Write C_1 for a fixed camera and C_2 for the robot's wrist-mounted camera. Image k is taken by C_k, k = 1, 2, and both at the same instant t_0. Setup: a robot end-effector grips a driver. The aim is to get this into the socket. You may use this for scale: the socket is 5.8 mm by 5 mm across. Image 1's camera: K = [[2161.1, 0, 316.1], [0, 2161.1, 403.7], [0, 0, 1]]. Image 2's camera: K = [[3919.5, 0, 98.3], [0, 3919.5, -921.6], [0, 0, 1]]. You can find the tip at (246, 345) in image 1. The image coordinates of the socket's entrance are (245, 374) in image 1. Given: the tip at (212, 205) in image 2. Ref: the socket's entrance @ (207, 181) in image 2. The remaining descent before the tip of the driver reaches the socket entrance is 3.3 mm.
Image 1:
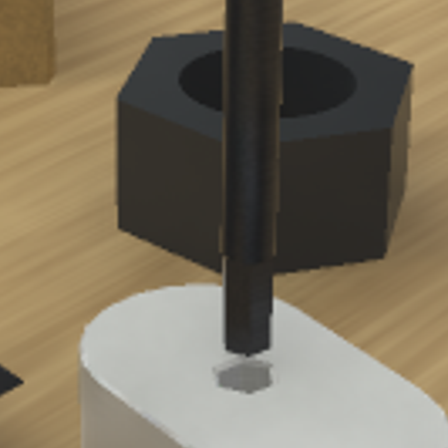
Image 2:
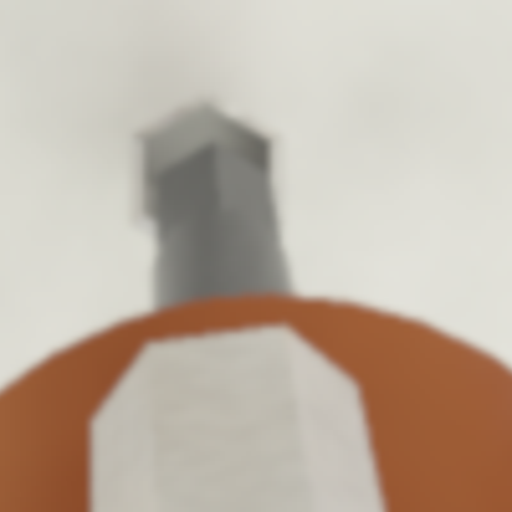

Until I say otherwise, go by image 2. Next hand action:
It's lined up and straight, so slide it straight in.

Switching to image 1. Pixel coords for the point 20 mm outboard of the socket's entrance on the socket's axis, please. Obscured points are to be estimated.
(249, 184)

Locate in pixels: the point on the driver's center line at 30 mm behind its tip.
(253, 46)

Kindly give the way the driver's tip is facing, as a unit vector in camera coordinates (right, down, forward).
[-0.04, 0.85, 0.53]

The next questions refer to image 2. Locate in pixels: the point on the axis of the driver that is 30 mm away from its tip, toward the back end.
(241, 467)

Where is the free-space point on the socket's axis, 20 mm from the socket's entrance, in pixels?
(223, 335)

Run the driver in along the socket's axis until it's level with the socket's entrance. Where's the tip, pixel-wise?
(210, 182)

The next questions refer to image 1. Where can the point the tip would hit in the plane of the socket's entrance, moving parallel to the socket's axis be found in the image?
(245, 375)

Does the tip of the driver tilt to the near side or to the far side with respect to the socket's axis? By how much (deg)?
0°

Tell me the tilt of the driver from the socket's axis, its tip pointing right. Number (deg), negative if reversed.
0
